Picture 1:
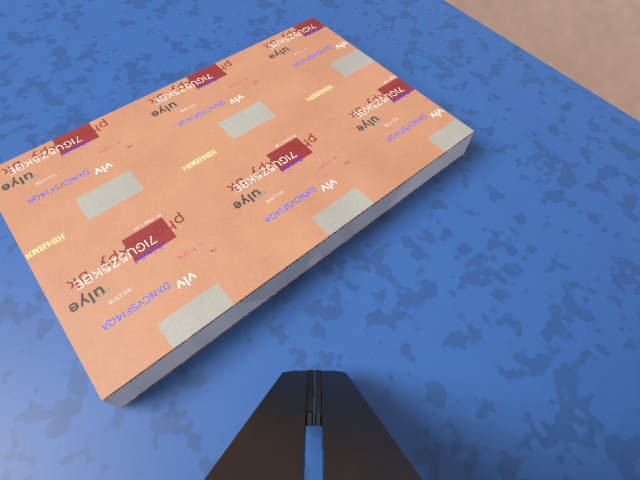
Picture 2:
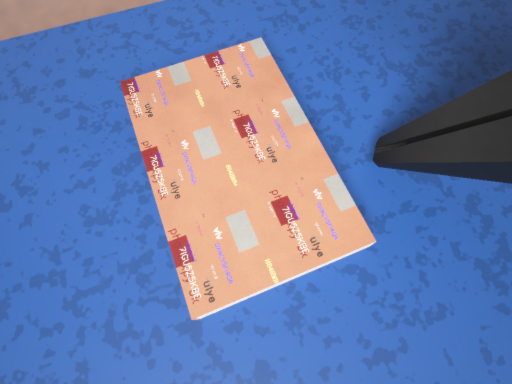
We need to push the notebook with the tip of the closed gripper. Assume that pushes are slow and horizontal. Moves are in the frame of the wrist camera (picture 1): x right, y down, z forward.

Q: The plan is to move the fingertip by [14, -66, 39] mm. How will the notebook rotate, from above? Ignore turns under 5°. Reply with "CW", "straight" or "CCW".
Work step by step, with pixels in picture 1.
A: The push goes from [314, 376] to [353, 166].
In picture 1, it goes mostly up.
The center of mass is at [241, 163].
The push's line passes right of the center of mass.
Pushing up, right of the center of mass, turns it counterclockwise.
Answer: CCW

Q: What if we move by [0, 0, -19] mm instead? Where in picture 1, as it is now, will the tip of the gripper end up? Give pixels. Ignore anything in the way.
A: [313, 402]
